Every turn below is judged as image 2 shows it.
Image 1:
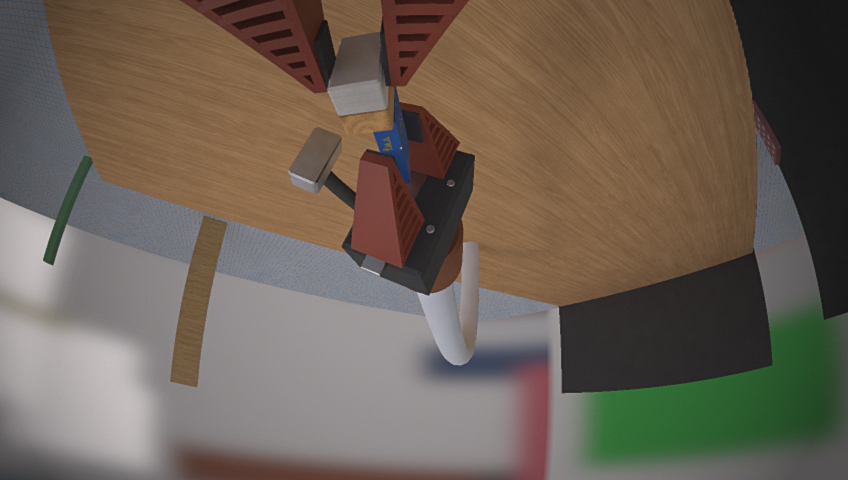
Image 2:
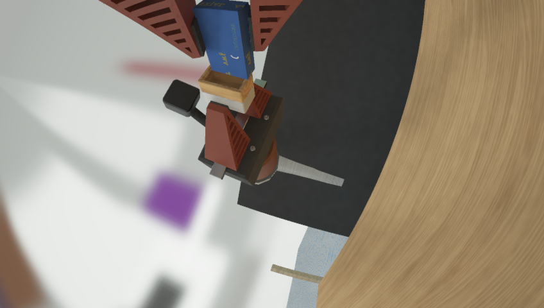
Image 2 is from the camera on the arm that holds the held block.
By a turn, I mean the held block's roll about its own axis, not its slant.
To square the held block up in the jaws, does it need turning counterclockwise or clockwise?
Counterclockwise
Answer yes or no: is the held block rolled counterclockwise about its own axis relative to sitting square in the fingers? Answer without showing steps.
No
